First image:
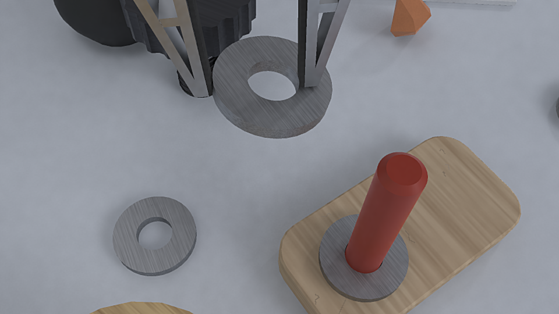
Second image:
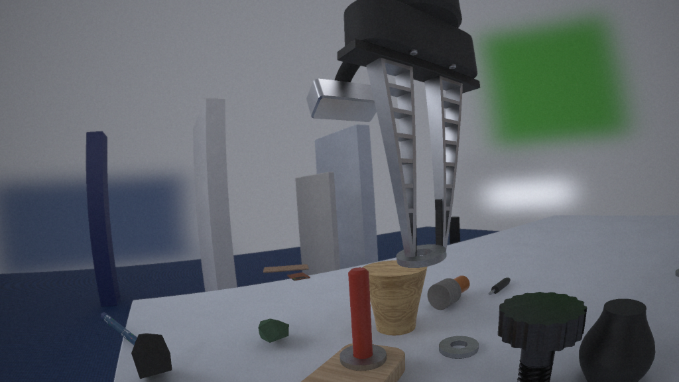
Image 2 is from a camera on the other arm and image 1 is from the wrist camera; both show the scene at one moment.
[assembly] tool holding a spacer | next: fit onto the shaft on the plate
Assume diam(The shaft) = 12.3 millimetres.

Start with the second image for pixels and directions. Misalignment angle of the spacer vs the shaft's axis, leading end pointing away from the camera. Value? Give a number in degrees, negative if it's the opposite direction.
6
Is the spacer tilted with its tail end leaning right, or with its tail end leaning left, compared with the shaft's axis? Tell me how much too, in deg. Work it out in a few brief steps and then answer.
Leading end at (421, 258)
10 mm back along its center line: (419, 242)
If it were straight, that would be at (421, 242)
The difference has a component of 1.7 px left
At about 1.7 px/mm, that's 1.7 / 1.7 = 1.0 mm
Its tail end leans asin(1.0 / 10) = 6° that way, so its leading end points right
=> left, 6 degrees
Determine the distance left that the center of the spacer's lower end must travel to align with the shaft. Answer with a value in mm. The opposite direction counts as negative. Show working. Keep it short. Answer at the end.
Leading end at (421, 258), shaft at (358, 269)
Gap along the axis ≈ 3.9 mm
Pushed straight on, it lands at (422, 265)
Its miss has a component of 64.1 px right
Scale that way ≈ 1.7 px/mm
Offset = 64.1 / 1.7 = 37.7 mm
=> 37.7
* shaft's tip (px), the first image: (404, 169)
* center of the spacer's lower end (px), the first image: (270, 90)
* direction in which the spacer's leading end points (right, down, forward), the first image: [-0.17, 0.53, 0.83]
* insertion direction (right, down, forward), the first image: [-0.03, 0.51, 0.86]
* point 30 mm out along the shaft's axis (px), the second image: (355, 218)
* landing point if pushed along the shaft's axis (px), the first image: (270, 100)
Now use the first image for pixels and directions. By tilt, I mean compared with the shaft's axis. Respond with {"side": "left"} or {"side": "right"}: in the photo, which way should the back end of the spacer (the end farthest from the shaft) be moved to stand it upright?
{"side": "left"}
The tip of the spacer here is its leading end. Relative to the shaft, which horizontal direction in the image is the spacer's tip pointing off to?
Left
